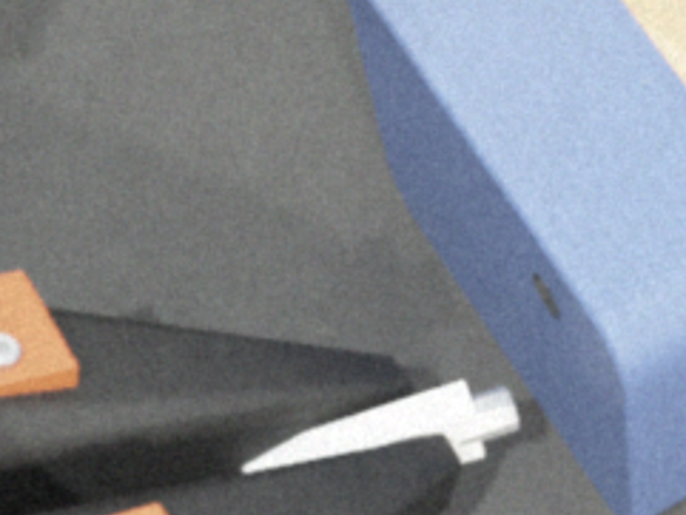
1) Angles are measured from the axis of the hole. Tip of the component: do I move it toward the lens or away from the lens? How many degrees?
Away from the lens, 6°
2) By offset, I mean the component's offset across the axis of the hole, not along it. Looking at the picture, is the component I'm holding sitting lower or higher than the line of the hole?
lower
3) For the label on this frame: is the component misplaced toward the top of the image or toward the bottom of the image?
Bottom
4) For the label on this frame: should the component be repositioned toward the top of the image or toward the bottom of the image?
Top
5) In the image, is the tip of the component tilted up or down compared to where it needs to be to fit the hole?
down
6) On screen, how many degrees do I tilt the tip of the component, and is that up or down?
12°, up
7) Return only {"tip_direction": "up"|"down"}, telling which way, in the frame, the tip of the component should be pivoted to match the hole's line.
{"tip_direction": "up"}
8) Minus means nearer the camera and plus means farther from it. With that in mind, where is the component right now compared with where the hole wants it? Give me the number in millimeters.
+19 mm
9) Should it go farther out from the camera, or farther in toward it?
Farther in toward the camera, 19 mm.
